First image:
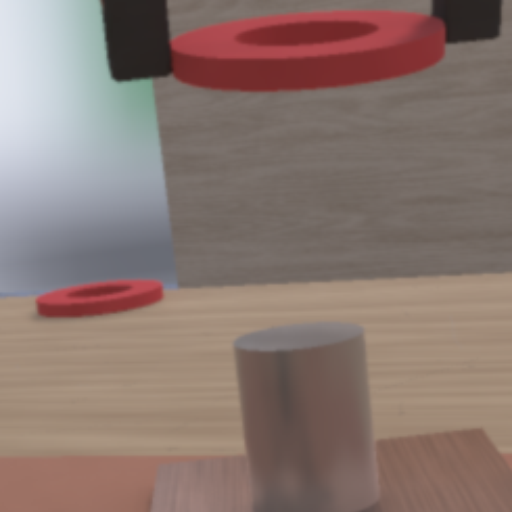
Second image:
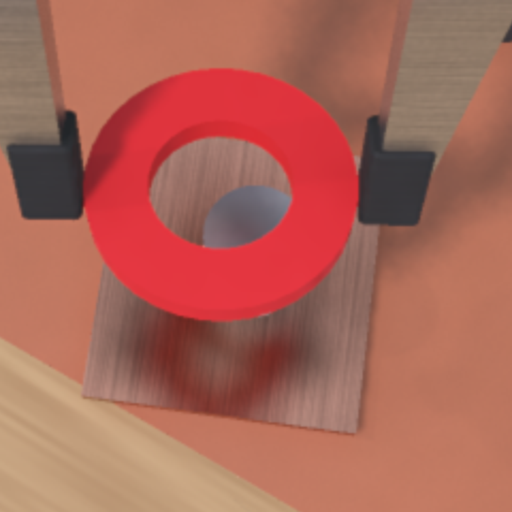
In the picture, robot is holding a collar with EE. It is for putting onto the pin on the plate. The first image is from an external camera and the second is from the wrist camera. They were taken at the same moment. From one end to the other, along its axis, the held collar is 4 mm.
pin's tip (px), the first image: (298,335)
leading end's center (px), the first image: (307,63)
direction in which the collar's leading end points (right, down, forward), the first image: [0.08, 0.91, 0.41]
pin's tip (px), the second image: (255,235)
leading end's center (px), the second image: (220,197)
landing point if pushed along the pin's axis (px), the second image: (219,267)
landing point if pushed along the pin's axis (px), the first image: (333,322)
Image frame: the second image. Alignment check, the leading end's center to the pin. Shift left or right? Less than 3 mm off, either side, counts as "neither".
right
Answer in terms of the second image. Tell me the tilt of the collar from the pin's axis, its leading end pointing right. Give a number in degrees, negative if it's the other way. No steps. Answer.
+1
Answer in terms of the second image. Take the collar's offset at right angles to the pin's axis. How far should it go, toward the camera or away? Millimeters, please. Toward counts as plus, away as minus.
-7 mm
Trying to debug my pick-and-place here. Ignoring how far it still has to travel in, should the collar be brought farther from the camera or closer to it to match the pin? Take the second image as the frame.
Farther
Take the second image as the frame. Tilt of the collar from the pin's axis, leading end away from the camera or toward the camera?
toward
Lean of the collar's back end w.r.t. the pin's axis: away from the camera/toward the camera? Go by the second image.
away
